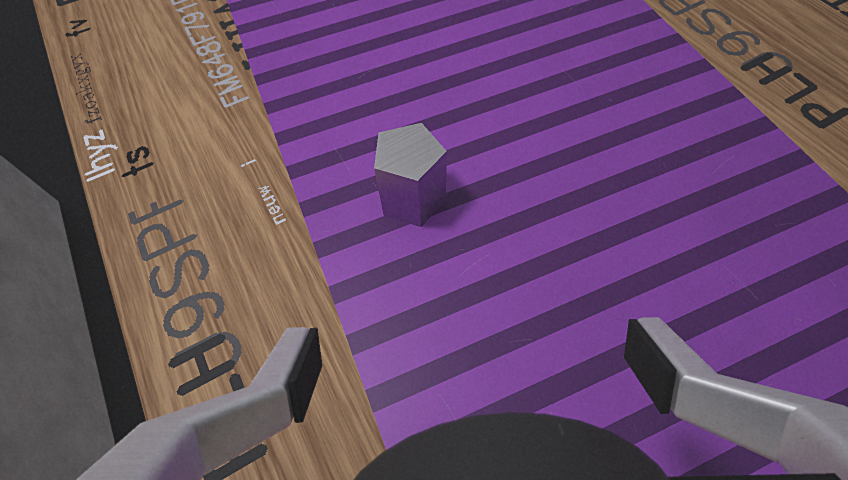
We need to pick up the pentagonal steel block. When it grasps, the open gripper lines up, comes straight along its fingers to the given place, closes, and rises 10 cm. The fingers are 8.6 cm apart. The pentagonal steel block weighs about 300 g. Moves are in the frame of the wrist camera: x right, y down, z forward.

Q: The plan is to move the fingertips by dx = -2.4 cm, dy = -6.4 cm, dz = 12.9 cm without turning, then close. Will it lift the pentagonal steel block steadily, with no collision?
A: Yes

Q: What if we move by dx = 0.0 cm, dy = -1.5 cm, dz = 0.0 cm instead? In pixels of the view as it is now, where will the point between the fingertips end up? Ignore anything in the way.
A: [472, 288]

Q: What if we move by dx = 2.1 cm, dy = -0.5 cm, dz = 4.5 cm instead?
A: [516, 302]

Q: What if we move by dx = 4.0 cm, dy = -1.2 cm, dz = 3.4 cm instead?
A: [575, 288]

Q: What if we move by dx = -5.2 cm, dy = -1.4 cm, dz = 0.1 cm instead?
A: [287, 290]

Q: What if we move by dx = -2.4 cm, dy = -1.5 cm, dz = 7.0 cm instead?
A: [400, 272]

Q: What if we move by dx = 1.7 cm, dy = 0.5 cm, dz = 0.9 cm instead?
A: [524, 352]

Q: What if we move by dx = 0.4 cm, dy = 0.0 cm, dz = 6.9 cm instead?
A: [464, 307]

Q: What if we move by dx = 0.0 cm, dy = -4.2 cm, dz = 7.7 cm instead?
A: [454, 209]
